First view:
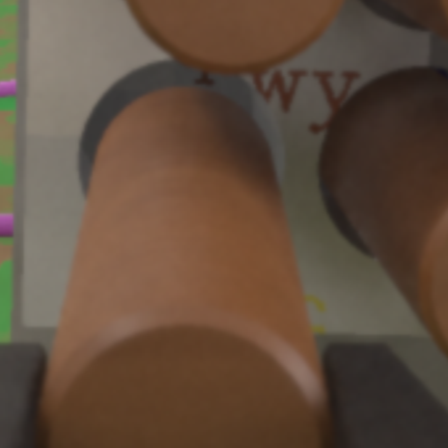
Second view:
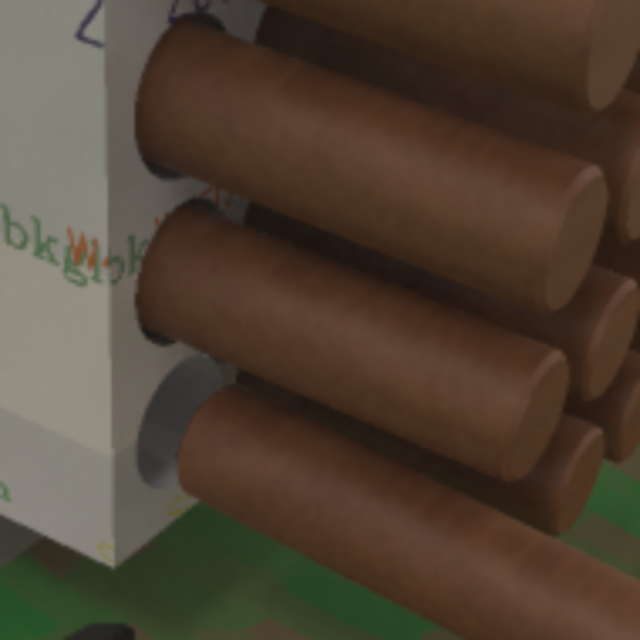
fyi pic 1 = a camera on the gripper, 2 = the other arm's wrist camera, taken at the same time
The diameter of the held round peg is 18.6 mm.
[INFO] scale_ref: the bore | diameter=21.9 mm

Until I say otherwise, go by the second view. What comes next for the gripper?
Tilt the held round peg's tail end 3 degrees toward the top of the picture and 2 degrees further from the camera, pivoting on its tip. Then guide it straight in.
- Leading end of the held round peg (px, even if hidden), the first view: (184, 174)
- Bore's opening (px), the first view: (181, 161)
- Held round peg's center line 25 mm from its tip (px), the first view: (184, 224)
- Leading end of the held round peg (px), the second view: (212, 438)
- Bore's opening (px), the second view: (180, 422)
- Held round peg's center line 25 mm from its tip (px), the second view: (347, 507)
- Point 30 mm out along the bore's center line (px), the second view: (349, 496)
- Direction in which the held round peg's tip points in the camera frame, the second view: [-0.85, -0.44, 0.28]
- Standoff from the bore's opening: 5.7 mm
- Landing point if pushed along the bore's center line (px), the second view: (180, 424)
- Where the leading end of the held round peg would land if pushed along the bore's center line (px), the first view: (181, 165)
